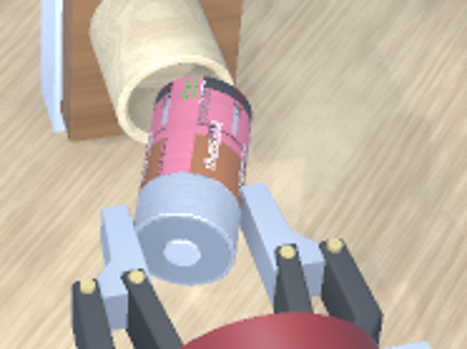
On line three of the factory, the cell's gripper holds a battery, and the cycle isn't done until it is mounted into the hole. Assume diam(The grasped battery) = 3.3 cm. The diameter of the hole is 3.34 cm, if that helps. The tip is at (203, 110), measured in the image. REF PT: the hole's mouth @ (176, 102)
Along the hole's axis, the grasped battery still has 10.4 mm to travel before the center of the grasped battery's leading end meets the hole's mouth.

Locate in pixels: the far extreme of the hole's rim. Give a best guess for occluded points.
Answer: (188, 133)

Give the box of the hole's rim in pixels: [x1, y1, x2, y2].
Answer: [129, 65, 223, 138]

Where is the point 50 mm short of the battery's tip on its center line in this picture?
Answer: (186, 223)

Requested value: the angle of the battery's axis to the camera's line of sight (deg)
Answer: 45°

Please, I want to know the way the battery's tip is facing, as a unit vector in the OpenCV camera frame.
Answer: [0.17, -0.59, 0.79]

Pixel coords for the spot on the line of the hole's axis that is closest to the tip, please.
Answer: (184, 123)

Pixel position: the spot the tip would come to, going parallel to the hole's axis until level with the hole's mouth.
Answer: (194, 89)

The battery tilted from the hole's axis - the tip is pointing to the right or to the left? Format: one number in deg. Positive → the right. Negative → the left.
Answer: +21

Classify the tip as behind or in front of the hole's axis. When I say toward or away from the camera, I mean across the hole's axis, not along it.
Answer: in front

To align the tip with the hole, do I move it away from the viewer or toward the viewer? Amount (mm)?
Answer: away, 2.5 mm
